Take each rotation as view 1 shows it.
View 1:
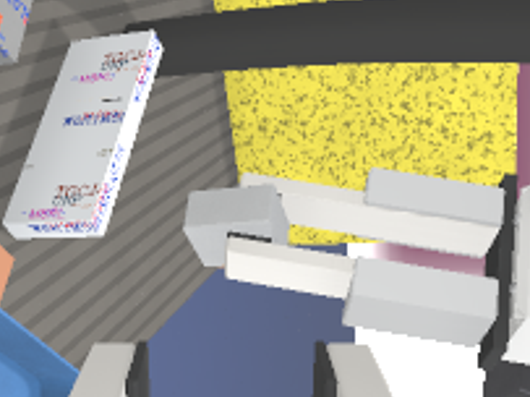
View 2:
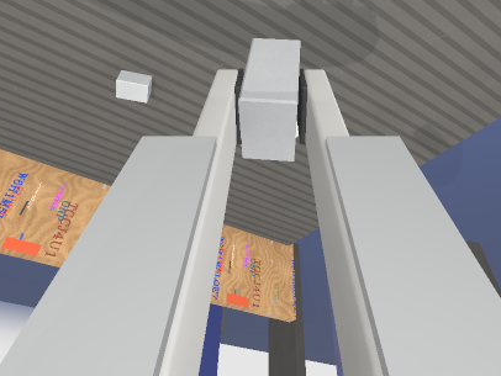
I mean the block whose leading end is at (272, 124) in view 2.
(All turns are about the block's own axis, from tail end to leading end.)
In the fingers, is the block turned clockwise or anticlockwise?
anticlockwise
